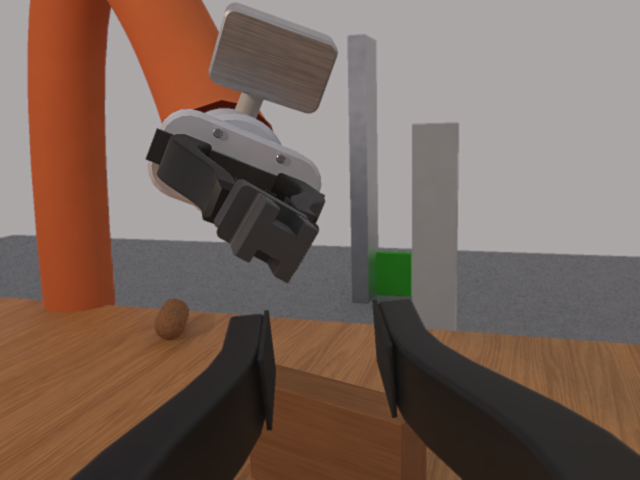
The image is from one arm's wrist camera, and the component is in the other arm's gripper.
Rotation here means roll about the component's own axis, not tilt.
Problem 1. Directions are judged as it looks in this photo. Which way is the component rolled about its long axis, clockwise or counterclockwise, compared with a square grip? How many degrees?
8 degrees clockwise

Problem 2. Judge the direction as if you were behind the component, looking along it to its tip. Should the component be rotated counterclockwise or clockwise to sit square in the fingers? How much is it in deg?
8 degrees clockwise

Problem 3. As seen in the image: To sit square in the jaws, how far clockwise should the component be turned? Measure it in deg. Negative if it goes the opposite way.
-8

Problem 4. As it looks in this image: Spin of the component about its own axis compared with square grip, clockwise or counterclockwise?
clockwise
